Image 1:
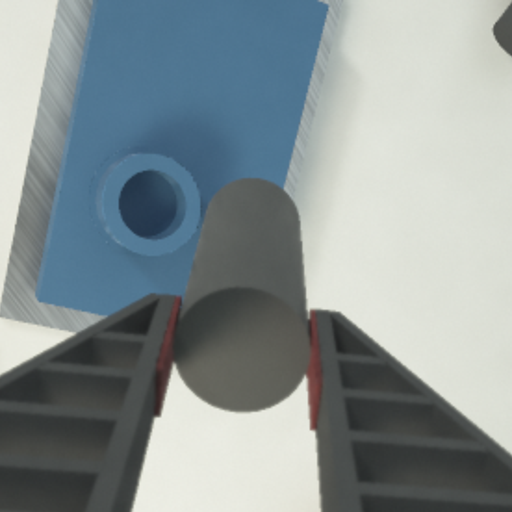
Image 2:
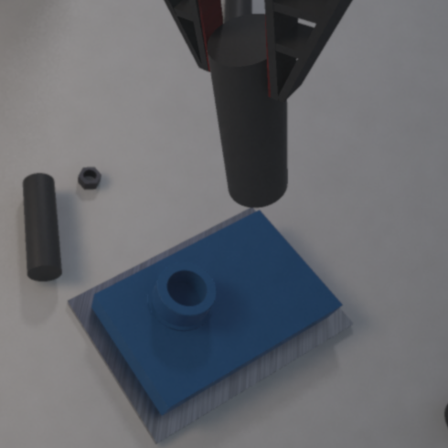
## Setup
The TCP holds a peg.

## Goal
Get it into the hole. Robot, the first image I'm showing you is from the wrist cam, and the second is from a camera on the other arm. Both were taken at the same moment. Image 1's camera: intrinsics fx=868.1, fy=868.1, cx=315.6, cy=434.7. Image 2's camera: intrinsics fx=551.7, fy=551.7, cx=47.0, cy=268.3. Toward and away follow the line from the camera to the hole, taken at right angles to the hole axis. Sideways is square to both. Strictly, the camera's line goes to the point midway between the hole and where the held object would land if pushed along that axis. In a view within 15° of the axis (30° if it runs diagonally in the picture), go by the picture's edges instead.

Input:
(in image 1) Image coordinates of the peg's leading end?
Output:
[252, 226]
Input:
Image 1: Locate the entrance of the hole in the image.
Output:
[152, 205]
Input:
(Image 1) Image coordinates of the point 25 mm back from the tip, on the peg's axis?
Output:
[249, 266]
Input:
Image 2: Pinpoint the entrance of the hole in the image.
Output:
[186, 288]
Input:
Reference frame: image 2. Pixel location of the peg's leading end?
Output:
[257, 185]
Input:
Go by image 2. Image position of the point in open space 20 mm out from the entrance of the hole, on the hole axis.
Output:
[197, 269]
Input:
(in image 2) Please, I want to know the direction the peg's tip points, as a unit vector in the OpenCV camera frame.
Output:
[0.35, 0.49, 0.80]
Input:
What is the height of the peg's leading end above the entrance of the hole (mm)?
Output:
90.9
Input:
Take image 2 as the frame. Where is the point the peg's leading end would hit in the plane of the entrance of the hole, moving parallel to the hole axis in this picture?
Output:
[192, 294]
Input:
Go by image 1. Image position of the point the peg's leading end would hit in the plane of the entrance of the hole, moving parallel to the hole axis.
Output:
[167, 207]
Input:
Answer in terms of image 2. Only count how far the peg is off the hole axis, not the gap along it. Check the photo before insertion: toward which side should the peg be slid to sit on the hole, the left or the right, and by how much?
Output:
The left, 4.0 mm
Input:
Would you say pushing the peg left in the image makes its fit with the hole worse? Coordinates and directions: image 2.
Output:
No
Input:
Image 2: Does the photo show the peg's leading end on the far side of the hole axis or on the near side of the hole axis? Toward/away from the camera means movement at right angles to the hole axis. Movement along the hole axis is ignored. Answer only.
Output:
Near side
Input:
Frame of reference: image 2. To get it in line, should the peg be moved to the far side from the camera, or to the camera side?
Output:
To the far side from the camera, 1.6 mm.
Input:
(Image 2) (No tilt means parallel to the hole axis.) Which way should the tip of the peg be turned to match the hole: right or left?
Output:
Left
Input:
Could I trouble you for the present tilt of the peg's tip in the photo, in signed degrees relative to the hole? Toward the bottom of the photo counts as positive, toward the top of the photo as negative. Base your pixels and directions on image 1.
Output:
-13°
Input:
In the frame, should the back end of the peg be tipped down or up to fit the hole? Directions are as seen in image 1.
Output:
up
